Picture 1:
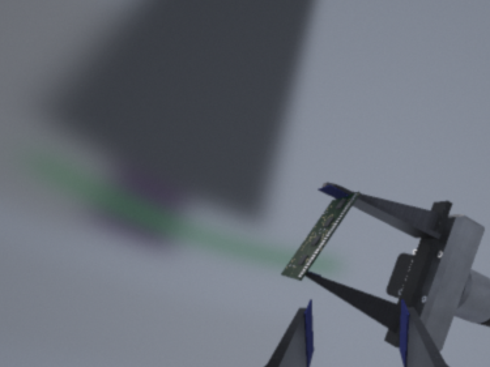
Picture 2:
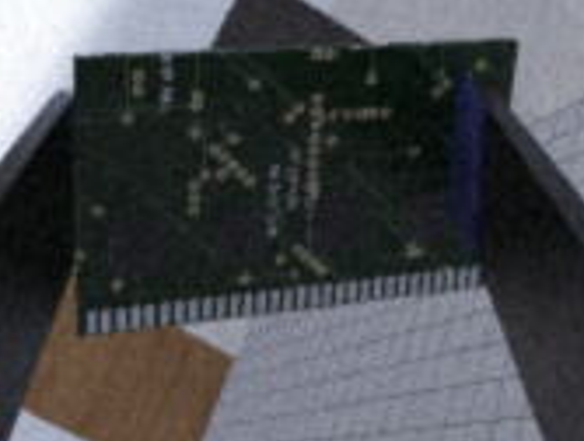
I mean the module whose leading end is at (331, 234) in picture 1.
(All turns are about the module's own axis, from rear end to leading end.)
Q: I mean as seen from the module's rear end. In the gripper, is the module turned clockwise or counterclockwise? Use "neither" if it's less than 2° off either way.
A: Counterclockwise

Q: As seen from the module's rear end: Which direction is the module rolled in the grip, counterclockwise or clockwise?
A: Counterclockwise

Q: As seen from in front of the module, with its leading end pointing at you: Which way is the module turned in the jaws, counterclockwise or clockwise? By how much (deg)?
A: 15.8° clockwise
